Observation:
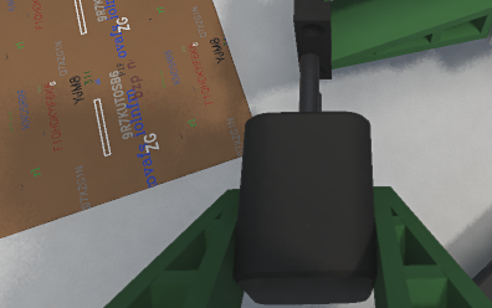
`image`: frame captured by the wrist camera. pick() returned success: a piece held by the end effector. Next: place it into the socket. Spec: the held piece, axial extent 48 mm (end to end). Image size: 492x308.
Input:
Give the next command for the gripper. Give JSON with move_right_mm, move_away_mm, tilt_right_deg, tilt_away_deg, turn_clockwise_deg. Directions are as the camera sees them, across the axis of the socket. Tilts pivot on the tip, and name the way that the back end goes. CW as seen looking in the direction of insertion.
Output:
{"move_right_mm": 0.5, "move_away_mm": -10.2, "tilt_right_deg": 0, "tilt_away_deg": 0, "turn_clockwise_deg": 0}

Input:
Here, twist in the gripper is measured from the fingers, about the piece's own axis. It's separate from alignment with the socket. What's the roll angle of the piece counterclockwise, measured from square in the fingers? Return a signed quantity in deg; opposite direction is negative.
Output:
0

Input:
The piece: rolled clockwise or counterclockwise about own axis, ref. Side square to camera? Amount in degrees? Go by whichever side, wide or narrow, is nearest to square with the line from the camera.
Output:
Counterclockwise, 3°

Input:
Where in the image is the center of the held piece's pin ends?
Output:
(311, 75)

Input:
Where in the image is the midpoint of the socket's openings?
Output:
(314, 52)

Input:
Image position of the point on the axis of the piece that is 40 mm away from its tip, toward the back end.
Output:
(309, 249)

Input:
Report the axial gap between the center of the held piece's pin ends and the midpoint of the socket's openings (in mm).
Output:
0.7 mm

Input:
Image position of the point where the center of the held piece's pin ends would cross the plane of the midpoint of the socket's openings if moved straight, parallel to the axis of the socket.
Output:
(311, 73)

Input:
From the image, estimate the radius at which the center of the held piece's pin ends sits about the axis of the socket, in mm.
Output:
10.2 mm
